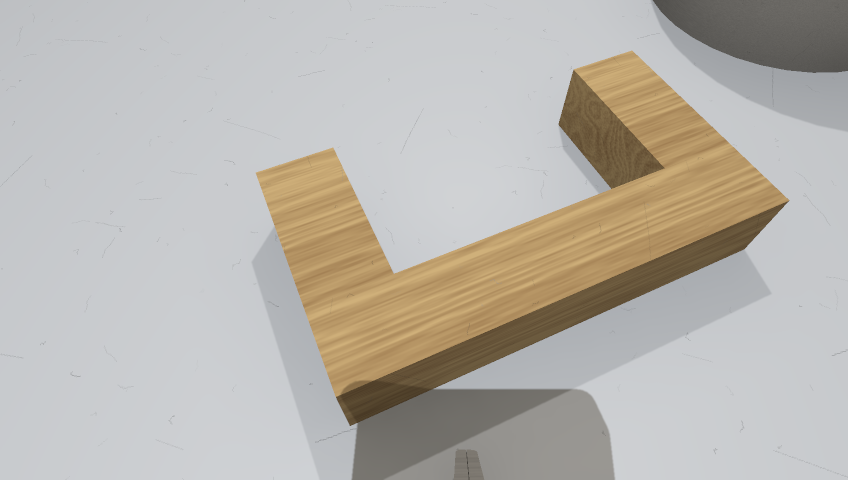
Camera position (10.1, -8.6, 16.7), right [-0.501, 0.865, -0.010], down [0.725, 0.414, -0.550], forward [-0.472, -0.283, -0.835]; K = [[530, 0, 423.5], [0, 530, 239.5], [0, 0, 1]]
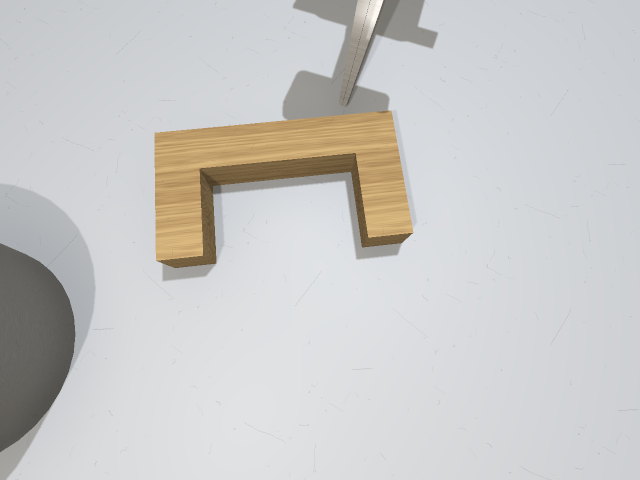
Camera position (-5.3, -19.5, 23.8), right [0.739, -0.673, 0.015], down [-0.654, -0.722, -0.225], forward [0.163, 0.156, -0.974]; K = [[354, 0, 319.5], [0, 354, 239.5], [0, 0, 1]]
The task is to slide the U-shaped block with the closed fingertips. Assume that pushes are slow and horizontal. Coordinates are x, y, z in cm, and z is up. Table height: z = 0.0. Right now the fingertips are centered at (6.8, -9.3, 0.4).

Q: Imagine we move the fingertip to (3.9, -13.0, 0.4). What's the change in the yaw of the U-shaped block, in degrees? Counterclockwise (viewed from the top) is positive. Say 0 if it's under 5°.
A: -13
